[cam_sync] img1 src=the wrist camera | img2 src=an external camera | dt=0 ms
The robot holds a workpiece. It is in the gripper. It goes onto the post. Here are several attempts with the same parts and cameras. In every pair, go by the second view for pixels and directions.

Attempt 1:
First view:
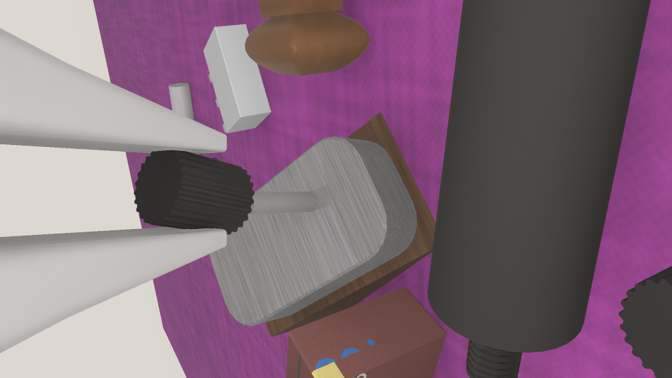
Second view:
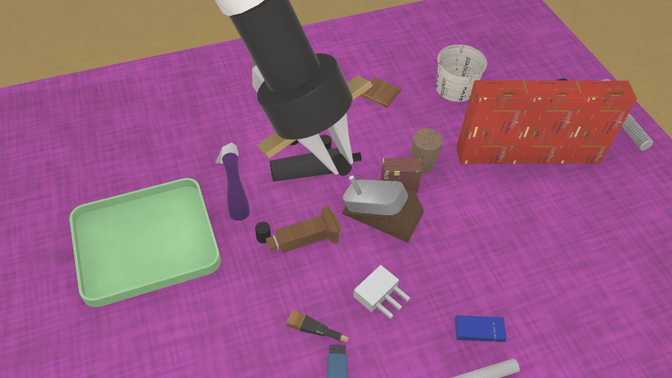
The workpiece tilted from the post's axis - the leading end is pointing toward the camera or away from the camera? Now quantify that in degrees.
away, 1.9°
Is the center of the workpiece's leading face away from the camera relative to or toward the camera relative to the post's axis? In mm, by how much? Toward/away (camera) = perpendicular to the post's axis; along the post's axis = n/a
away, 3.3 mm

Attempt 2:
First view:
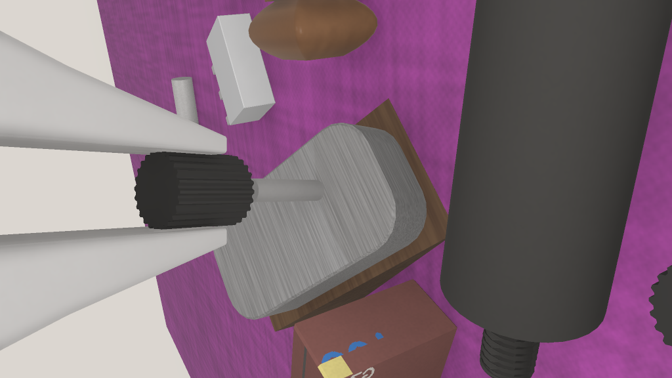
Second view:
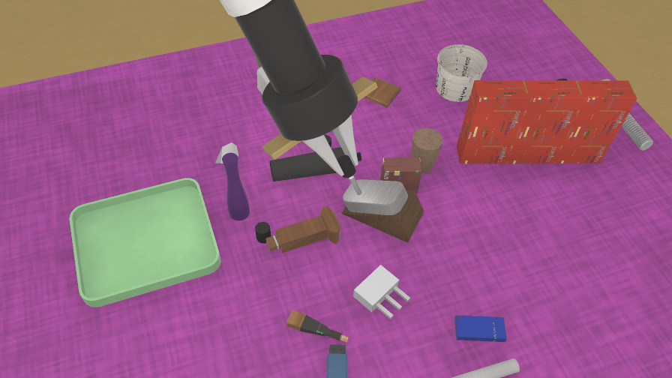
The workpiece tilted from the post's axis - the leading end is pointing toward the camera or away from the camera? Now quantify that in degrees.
0.0°
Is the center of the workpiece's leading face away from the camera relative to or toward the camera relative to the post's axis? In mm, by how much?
away, 0.1 mm
